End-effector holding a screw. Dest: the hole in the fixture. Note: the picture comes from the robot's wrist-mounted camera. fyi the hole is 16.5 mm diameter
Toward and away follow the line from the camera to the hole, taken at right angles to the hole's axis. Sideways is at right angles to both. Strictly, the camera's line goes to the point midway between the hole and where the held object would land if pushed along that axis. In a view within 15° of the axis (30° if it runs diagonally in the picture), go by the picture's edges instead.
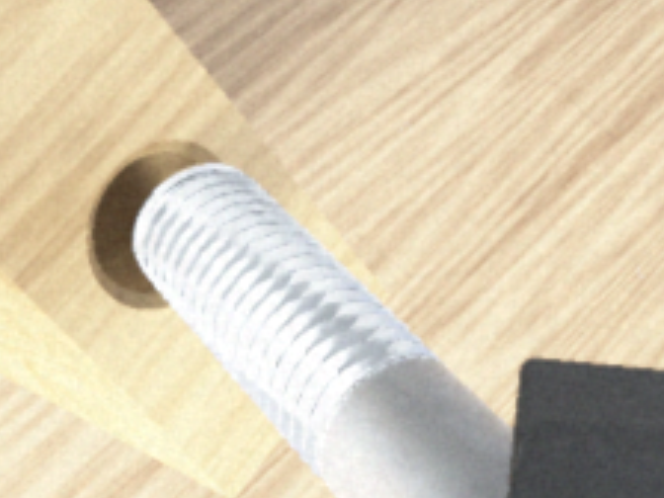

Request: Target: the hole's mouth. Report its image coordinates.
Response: [164, 224]
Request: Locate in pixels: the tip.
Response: [196, 222]
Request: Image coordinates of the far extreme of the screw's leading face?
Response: [244, 239]
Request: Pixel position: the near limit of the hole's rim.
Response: [106, 204]
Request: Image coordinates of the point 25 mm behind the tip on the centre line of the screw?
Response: [297, 329]
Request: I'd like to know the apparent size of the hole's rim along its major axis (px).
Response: 147
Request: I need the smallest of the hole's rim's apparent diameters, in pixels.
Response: 118
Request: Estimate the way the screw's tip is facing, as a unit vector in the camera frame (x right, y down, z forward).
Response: [-0.60, -0.32, 0.73]
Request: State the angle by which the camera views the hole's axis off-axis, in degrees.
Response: 34.6
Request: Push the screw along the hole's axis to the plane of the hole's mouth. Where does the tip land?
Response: [186, 218]
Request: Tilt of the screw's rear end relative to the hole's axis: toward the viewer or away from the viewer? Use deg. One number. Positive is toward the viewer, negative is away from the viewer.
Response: +0.8
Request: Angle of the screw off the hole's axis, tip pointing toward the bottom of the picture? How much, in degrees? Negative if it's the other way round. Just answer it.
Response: -15.9
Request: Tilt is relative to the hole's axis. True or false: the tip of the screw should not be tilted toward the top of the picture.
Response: True
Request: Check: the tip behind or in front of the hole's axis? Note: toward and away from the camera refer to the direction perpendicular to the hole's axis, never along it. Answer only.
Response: Behind
